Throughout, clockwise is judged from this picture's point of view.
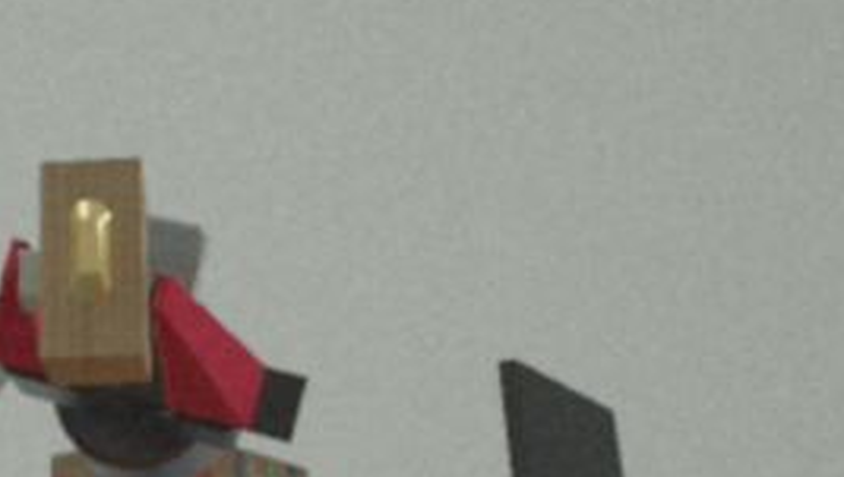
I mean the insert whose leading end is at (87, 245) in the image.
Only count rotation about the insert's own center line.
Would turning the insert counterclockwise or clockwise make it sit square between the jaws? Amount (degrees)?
Clockwise, 17 degrees
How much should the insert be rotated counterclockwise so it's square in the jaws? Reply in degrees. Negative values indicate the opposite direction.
-17
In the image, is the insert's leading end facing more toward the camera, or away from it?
Toward
